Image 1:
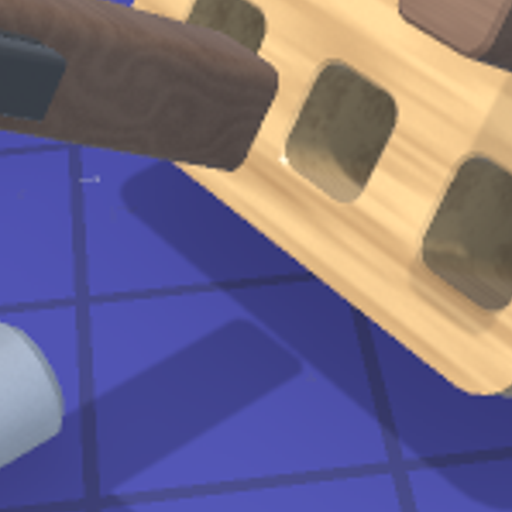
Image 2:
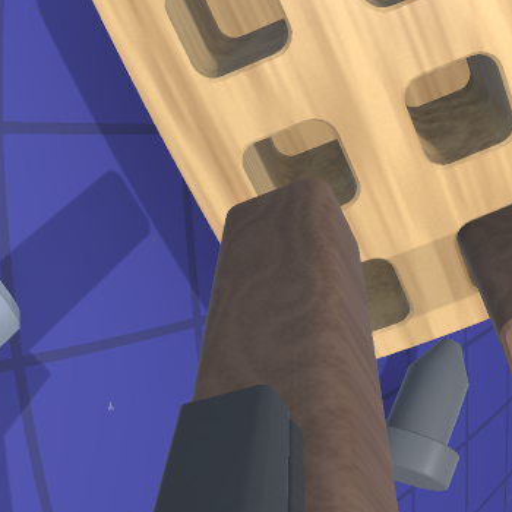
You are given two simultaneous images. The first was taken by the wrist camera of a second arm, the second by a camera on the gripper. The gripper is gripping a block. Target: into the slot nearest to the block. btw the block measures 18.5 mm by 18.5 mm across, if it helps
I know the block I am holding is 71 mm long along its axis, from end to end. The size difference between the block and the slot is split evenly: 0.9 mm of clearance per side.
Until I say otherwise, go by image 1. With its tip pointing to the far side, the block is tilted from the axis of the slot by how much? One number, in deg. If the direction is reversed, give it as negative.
+2

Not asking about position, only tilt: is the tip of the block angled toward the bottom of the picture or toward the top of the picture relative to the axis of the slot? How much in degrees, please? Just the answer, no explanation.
up, 1°

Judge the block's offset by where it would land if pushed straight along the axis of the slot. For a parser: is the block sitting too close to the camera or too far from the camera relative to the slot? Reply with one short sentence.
It is too far from the camera.

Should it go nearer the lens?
Yes
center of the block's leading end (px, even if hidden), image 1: (227, 101)
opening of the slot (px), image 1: (336, 131)
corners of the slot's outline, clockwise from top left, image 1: (324, 53), (402, 104), (349, 212), (274, 157)
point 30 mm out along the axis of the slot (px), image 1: (214, 101)
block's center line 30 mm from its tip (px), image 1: (89, 70)
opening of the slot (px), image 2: (299, 176)
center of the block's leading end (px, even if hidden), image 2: (293, 233)
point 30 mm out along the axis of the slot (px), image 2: (297, 256)
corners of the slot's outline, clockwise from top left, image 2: (234, 152), (326, 115), (363, 199), (275, 232)
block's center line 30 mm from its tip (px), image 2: (292, 361)
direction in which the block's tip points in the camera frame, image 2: [-0.01, -0.36, 0.93]
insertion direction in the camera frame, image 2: [0.01, -0.32, 0.95]
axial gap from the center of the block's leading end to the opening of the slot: 25 mm
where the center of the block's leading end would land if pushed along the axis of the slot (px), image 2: (295, 169)
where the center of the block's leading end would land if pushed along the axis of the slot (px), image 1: (329, 127)

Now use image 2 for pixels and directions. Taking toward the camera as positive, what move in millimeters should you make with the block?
-2 mm

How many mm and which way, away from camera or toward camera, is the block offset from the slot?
2 mm toward the camera.

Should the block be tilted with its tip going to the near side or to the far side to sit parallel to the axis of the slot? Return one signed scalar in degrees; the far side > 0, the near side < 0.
+2

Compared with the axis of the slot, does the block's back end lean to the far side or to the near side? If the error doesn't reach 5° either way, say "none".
none
